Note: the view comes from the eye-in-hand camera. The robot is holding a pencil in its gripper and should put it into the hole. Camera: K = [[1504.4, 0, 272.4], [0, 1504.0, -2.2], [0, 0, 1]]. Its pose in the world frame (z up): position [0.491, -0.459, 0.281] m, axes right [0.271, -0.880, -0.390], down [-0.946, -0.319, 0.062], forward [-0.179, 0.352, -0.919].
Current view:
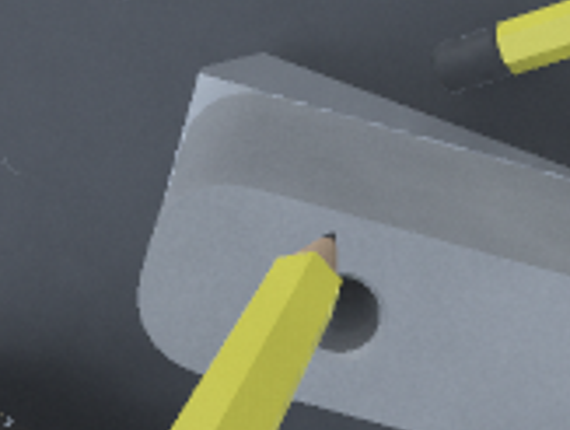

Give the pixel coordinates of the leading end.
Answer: (332, 235)
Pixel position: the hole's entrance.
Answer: (339, 317)
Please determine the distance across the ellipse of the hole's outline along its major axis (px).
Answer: 81 px
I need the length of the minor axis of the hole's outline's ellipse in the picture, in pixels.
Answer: 76 px
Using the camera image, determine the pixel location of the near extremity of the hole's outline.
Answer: (338, 278)
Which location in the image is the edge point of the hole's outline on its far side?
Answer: (341, 355)
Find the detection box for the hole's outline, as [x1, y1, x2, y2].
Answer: [299, 279, 380, 355]
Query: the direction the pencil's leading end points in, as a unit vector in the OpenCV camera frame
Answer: [0.22, -0.18, 0.96]
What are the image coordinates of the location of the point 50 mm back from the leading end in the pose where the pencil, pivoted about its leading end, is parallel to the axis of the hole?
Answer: (336, 391)
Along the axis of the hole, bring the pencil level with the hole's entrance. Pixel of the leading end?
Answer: (331, 210)
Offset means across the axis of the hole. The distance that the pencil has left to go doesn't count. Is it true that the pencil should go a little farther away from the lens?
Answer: Yes
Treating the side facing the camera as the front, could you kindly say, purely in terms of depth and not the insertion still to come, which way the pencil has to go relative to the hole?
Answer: Toward the back
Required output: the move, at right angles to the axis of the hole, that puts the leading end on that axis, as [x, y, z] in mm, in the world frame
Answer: [-15.6, -5.4, -2.2]
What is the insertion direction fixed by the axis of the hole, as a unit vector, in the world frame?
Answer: [0.00, 0.38, -0.93]
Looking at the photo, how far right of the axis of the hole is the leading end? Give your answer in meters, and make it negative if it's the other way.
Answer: -0.0007
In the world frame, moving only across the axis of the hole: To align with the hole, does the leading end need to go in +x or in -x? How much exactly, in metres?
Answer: -x, 0.0156 m
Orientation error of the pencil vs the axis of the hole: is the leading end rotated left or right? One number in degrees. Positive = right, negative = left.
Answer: 11
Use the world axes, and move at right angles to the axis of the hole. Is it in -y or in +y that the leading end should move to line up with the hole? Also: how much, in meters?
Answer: -y, 0.0054 m
